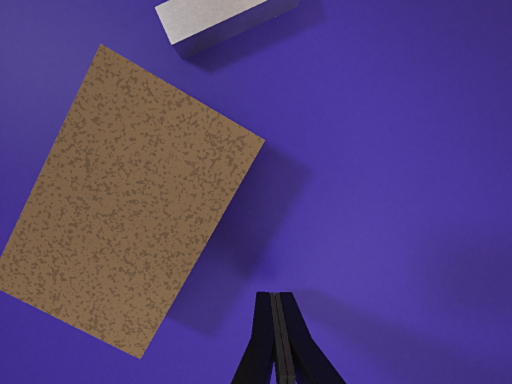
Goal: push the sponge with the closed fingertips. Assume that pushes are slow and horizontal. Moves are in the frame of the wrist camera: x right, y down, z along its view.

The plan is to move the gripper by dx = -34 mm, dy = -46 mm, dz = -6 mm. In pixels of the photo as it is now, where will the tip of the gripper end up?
(189, 193)

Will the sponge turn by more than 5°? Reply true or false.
true

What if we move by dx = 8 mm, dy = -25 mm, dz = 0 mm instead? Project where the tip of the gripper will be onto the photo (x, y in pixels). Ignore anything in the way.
(294, 242)
